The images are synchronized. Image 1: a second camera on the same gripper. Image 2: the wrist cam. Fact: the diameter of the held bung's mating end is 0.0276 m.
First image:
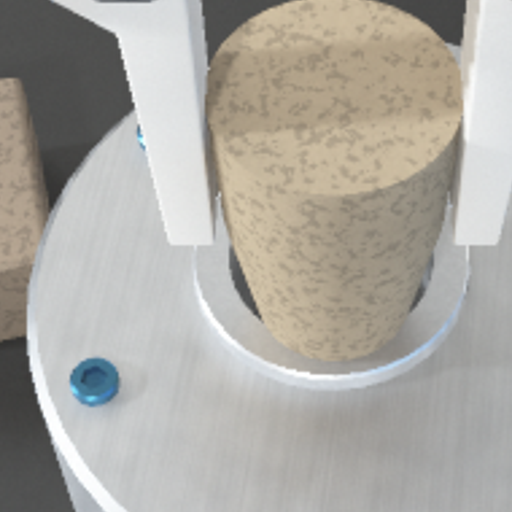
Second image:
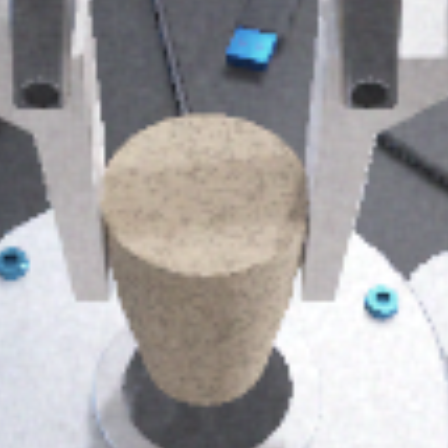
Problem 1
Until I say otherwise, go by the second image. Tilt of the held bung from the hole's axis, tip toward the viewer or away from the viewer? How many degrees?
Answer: 1° away
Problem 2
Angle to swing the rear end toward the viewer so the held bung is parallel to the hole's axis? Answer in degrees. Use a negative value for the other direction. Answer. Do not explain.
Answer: -1
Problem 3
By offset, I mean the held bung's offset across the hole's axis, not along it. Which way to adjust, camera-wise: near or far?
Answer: Near.
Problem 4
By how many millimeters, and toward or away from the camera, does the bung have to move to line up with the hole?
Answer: 6.6 mm toward the camera.
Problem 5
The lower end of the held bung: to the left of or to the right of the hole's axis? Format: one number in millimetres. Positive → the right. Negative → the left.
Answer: -0.3
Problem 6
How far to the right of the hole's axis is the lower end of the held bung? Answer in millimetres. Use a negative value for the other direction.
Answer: -0.3
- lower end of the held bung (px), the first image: (334, 293)
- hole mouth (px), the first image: (331, 254)
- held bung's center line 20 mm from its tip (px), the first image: (334, 207)
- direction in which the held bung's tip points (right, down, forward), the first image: [0.00, 0.61, 0.80]
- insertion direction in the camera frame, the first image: [-0.01, 0.59, 0.81]
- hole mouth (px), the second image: (207, 385)
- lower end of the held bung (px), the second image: (205, 351)
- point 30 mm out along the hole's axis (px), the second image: (206, 278)
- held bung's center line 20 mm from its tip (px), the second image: (205, 283)
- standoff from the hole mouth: 0.4 mm
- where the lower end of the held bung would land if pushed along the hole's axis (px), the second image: (205, 352)
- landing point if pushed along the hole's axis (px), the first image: (334, 295)
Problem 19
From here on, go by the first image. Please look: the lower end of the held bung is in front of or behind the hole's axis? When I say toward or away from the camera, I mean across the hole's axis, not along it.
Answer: in front
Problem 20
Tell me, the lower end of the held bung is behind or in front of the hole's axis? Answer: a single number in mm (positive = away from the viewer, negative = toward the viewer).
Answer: -6.5
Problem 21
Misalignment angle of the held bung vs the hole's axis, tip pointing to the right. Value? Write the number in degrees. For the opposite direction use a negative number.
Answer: 0
